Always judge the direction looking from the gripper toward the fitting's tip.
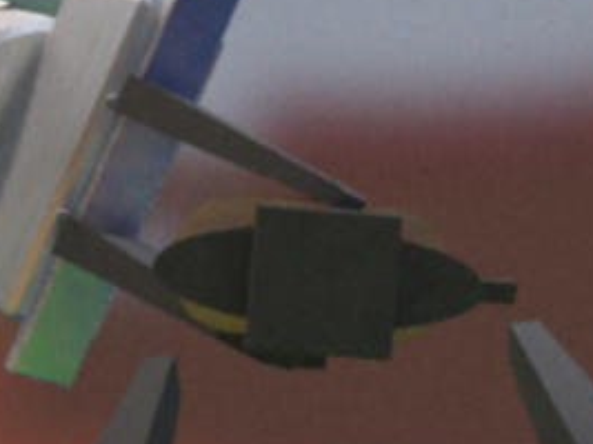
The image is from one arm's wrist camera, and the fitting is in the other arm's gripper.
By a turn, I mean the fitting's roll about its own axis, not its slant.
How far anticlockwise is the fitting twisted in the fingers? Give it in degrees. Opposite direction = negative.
-19
